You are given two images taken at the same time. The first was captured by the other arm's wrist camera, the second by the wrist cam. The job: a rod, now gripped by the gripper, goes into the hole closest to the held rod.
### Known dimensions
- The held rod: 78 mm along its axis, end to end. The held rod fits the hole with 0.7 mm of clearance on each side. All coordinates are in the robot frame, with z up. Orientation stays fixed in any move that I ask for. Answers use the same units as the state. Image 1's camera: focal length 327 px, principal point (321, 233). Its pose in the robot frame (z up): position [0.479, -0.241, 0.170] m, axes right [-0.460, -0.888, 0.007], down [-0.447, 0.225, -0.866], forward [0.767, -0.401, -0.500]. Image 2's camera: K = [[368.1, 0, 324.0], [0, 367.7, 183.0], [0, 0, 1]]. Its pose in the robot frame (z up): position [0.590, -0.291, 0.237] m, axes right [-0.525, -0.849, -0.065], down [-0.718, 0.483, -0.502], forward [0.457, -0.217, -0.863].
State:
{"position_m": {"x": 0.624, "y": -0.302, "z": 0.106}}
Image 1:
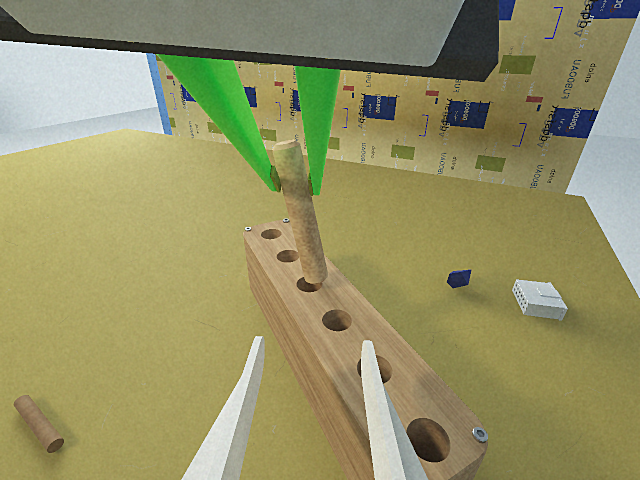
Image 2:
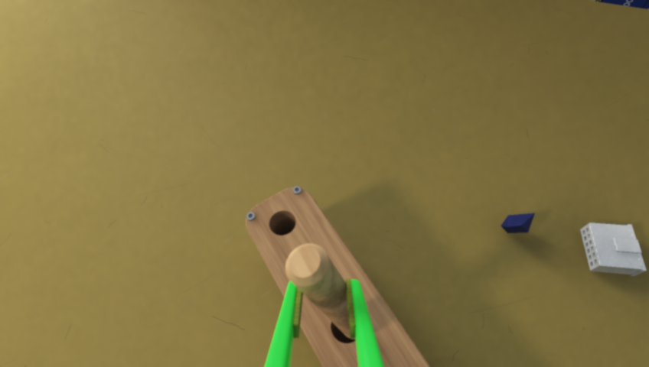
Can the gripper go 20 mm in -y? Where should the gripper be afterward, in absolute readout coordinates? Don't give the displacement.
{"x": 0.624, "y": -0.322, "z": 0.106}
